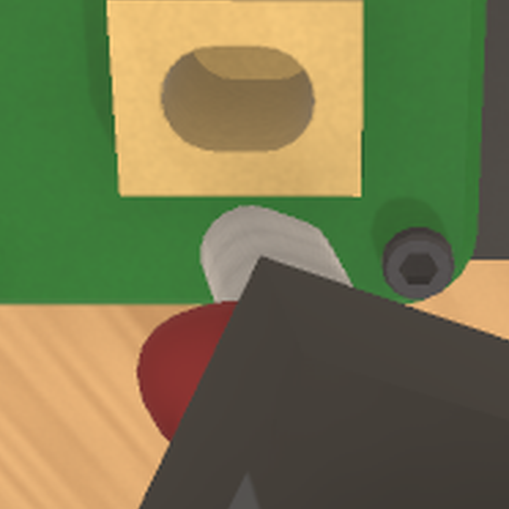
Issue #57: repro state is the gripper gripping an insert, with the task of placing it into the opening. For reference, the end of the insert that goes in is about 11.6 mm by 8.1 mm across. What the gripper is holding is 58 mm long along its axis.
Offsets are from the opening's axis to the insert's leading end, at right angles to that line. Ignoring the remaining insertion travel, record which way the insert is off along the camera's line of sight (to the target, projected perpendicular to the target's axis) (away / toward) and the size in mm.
Away, 12 mm
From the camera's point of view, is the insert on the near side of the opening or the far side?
The far side.
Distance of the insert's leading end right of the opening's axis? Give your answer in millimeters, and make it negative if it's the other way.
5
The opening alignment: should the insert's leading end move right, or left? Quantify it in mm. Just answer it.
Left, 5 mm
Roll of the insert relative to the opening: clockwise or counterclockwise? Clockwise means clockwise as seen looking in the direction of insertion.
Clockwise
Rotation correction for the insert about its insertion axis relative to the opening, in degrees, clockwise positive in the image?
-26.2
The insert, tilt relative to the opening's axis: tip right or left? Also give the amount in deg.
Left, 13.9°
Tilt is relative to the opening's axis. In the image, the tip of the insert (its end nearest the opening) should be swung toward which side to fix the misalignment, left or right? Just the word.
right
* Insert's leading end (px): (265, 253)
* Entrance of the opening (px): (237, 101)
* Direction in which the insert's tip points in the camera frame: [-0.27, -0.38, 0.89]
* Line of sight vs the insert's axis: 27.1°
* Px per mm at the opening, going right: 12.0
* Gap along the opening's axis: 3 mm
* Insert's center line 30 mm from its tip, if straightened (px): (237, 450)
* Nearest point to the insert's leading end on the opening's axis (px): (234, 114)
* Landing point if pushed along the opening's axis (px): (268, 237)
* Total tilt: 14.2°
